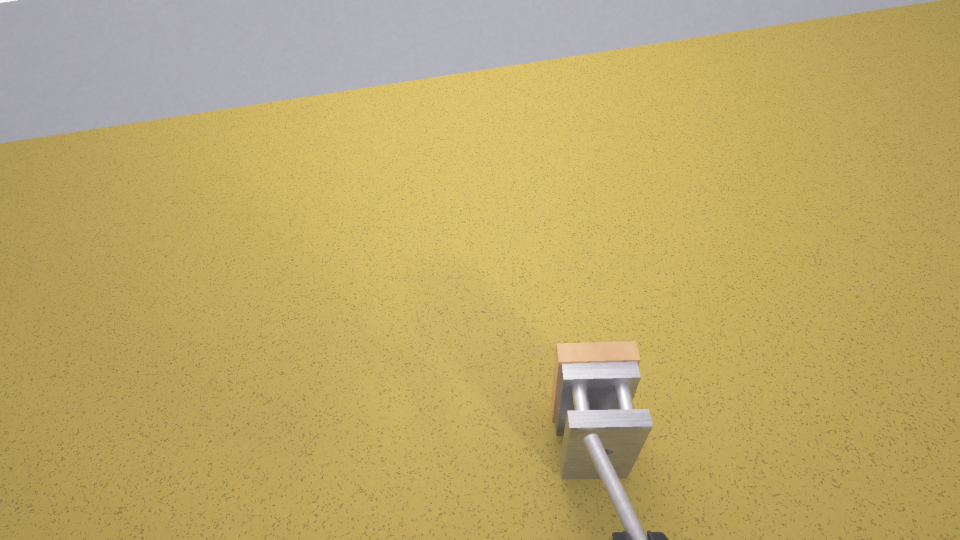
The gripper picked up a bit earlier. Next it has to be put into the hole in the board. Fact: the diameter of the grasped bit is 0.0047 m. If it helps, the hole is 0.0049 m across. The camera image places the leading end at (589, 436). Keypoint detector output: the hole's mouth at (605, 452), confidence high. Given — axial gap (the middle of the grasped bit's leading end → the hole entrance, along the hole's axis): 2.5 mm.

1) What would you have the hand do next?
Tilt the bit's tail end 17 degrees left, pivoting on its leading end. Move the bit 4 mm right and 21 mm away from the camera. Then guide it straight in.

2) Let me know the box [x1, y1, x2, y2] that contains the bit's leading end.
[583, 433, 595, 440]

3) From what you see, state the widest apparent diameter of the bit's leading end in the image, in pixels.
12 px

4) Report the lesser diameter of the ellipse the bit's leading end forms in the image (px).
5 px

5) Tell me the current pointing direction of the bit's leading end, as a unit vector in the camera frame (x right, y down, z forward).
[-0.27, -0.66, 0.70]

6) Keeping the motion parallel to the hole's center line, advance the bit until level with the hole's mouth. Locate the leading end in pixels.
(588, 428)

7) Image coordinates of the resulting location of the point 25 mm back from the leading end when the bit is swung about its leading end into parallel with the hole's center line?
(603, 529)

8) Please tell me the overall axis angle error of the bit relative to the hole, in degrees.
17 degrees
